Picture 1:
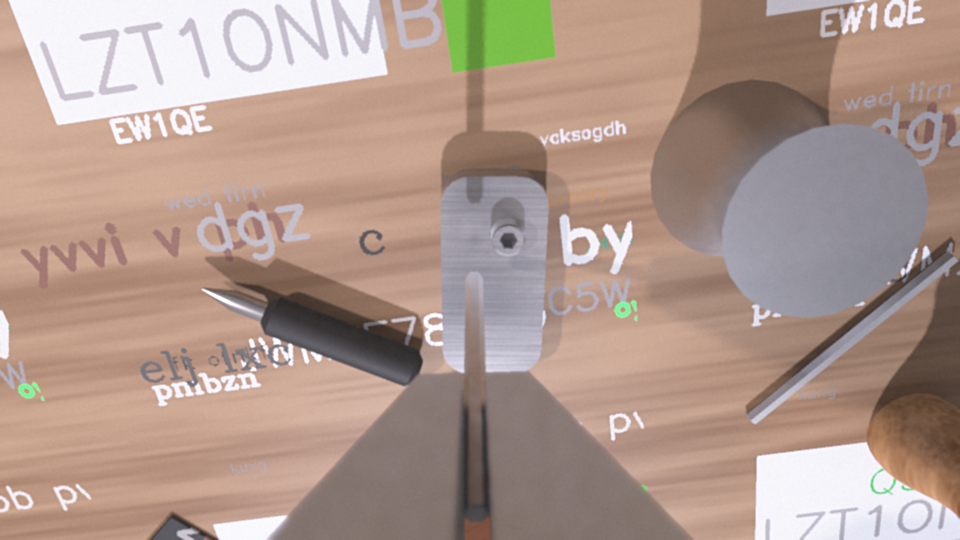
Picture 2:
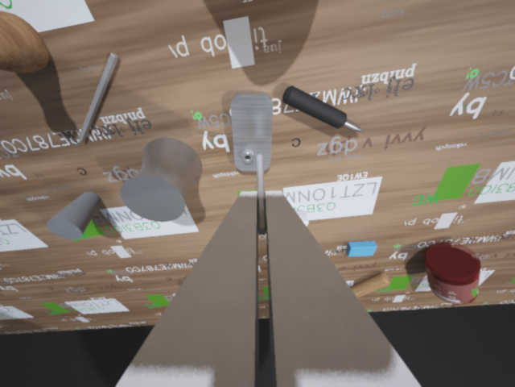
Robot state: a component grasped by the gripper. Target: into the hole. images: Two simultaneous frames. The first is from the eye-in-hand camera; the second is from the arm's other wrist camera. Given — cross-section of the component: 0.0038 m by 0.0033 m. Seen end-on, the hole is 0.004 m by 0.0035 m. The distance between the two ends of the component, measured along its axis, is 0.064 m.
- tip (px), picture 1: [474, 278]
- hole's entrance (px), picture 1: [508, 240]
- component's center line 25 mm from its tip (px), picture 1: [474, 344]
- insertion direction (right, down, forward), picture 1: [-0.02, -0.38, 0.92]
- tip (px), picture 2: [259, 156]
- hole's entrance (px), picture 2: [247, 158]
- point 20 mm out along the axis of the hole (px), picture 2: [246, 176]
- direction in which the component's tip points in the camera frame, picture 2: [-0.01, -0.57, 0.82]
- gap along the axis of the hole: 7.9 mm
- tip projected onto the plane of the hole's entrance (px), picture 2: [259, 150]
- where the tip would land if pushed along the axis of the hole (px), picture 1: [474, 264]
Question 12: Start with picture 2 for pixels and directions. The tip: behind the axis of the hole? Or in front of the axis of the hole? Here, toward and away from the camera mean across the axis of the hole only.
in front
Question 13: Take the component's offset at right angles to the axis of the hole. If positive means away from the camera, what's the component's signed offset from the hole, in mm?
-6.0 mm
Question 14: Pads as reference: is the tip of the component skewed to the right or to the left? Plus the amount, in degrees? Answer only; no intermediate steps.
0.3 degrees left
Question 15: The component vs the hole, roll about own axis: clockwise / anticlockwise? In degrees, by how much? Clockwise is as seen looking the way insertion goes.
2.0 degrees anticlockwise
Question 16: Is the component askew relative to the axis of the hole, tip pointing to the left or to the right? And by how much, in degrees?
0.0 degrees
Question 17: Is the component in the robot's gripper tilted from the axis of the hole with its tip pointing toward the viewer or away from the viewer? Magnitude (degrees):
5.7 degrees away
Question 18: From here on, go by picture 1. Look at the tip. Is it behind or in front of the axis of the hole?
behind
